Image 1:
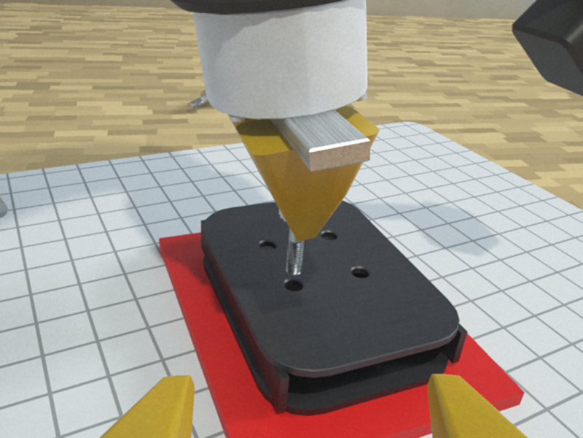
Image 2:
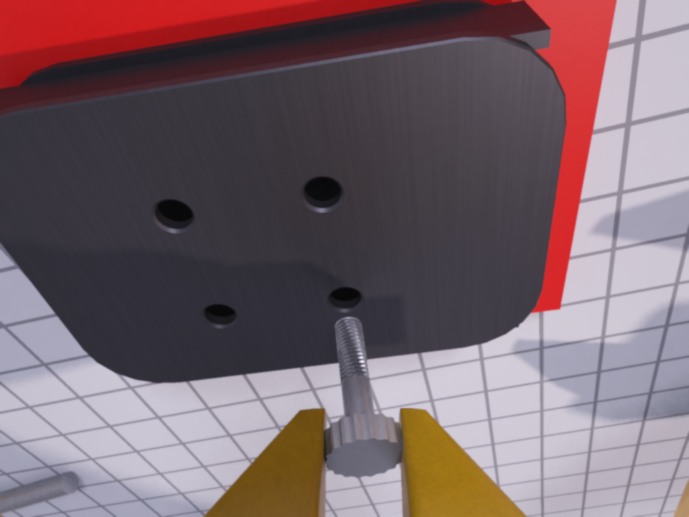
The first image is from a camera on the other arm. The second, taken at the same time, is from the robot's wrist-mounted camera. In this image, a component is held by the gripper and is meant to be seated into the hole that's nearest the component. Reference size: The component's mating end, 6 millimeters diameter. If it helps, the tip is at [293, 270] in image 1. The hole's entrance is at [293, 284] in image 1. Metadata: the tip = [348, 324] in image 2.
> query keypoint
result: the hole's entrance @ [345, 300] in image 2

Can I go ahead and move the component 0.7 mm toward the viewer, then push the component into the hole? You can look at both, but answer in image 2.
Not yet. Tilt the component's back end 3° to the left, pivoting on its tip. Then make that move, and guide it straight in.
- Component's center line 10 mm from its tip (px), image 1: [295, 249]
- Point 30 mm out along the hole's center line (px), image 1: [299, 218]
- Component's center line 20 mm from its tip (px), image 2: [358, 405]
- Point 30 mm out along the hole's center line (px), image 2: [351, 417]
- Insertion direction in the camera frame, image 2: [-0.04, -0.67, 0.74]
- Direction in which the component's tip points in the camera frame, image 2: [-0.09, -0.68, 0.73]
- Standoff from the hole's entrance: 6.8 mm
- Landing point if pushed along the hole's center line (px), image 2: [346, 302]
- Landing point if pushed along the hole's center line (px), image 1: [292, 285]
